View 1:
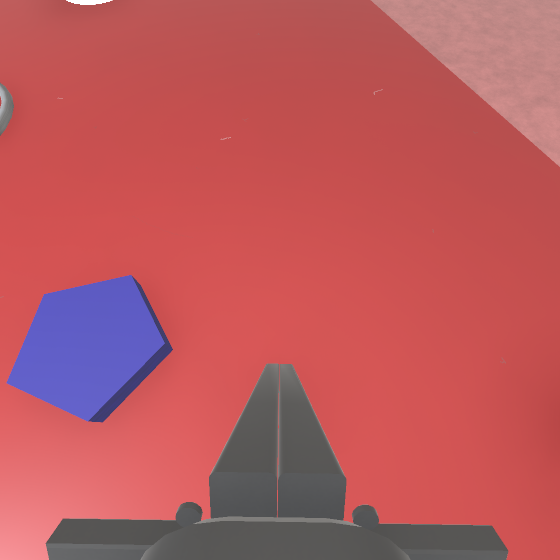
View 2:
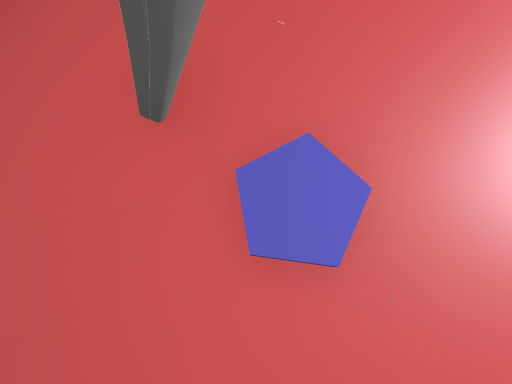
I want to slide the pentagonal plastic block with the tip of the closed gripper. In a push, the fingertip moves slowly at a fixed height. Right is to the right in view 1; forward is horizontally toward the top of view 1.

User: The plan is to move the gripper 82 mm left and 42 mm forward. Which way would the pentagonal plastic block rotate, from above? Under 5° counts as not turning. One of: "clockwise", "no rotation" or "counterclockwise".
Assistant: counterclockwise

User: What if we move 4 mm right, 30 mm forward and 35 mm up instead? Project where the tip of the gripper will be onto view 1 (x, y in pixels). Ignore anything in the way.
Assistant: (289, 276)

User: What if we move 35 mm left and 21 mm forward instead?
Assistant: (207, 326)

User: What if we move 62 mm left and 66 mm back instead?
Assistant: (109, 555)
